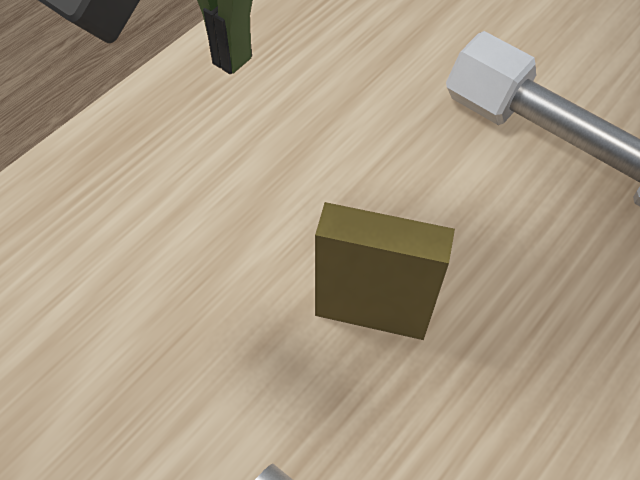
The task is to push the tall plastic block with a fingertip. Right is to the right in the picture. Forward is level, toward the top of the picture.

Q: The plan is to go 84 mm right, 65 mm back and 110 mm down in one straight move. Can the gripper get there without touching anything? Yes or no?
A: No
